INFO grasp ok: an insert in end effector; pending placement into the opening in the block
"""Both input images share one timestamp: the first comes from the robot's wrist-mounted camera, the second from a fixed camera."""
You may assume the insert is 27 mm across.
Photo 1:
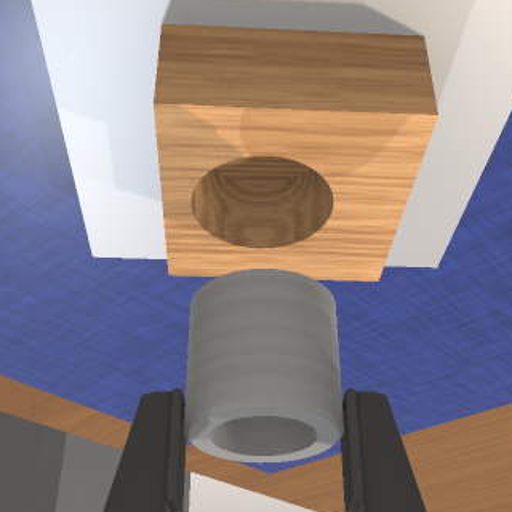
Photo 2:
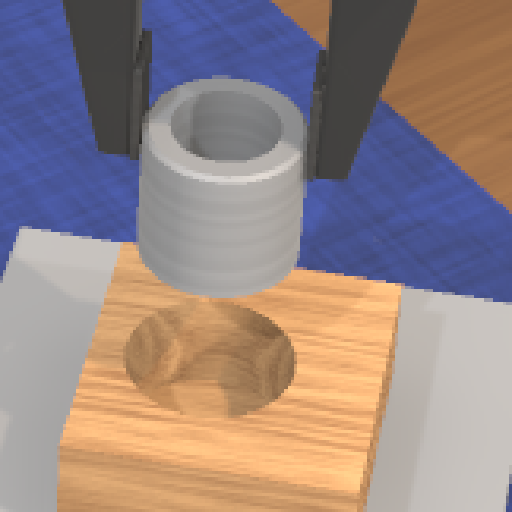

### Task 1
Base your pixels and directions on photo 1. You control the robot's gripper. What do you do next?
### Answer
It's lined up and straight, so guide it straight in.
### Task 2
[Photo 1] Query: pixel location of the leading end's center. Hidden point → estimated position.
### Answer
[262, 309]
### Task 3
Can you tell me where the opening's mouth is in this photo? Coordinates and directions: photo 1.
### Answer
[262, 206]
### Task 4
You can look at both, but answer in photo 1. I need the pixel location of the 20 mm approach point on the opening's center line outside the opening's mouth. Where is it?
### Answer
[262, 287]
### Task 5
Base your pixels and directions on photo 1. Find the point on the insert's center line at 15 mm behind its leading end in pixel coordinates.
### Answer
[263, 382]
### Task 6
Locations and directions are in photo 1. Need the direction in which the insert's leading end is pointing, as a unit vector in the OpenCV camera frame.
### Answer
[0.00, -0.86, 0.51]
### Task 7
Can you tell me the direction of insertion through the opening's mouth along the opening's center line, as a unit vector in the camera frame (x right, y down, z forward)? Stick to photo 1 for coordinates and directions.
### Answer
[0.00, -0.86, 0.51]
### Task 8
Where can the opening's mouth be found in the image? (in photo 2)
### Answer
[210, 358]
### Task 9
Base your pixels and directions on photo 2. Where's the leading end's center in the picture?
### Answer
[218, 243]
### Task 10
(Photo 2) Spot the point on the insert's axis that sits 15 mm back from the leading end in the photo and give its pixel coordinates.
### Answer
[223, 174]
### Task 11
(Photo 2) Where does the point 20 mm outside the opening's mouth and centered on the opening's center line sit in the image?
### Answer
[216, 270]
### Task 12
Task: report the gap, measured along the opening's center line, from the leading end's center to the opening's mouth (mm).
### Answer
25.4
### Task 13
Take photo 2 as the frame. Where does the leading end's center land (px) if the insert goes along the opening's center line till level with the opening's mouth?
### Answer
[210, 355]
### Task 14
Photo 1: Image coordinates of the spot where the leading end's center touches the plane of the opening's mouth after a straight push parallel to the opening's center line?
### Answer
[262, 204]
